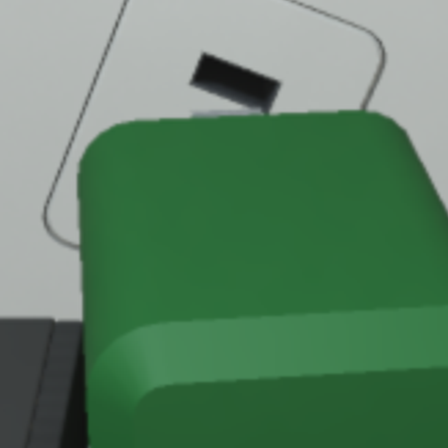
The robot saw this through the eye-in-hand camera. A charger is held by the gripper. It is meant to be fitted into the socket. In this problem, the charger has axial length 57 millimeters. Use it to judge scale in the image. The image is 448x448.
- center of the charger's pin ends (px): [226, 179]
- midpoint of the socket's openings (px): [211, 140]
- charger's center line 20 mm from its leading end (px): [249, 274]
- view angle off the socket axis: 19.7 degrees
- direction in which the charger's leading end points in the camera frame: [-0.13, -0.43, 0.90]
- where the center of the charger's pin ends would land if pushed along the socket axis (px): [224, 136]
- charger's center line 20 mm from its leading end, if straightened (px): [230, 266]
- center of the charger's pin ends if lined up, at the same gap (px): [213, 183]
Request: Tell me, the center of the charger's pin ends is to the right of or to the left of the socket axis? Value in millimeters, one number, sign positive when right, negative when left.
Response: +1.3
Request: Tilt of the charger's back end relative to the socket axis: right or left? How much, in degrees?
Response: 4.5 degrees right
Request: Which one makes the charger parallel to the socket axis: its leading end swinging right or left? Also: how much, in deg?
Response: 4.5 degrees right
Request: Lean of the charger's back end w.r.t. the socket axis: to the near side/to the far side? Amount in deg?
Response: 2.3 degrees to the far side
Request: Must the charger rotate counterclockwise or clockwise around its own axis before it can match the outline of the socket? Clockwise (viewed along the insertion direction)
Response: clockwise
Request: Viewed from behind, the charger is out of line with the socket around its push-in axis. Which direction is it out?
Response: Counterclockwise
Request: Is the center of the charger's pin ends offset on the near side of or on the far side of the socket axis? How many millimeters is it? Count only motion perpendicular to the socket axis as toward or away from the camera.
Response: 0.3 mm to the near side
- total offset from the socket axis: 1.3 mm
